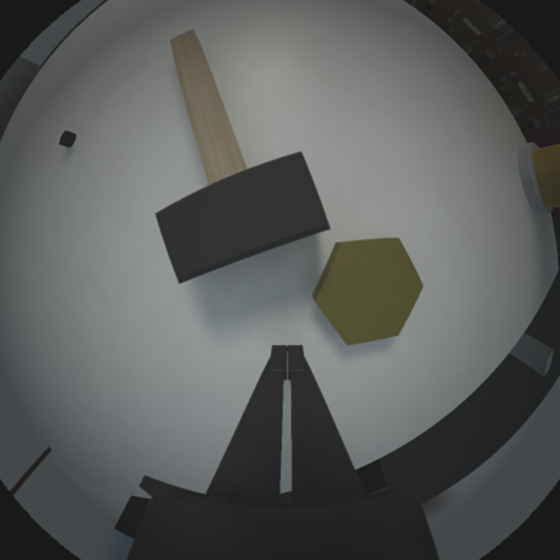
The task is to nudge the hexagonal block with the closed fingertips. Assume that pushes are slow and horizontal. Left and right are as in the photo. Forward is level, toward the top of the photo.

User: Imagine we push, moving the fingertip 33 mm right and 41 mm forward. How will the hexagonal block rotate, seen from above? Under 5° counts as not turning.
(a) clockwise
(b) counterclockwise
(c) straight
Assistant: a

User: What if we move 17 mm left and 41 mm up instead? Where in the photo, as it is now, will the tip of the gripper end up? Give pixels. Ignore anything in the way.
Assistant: (254, 386)

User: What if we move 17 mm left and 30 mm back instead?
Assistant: (264, 381)
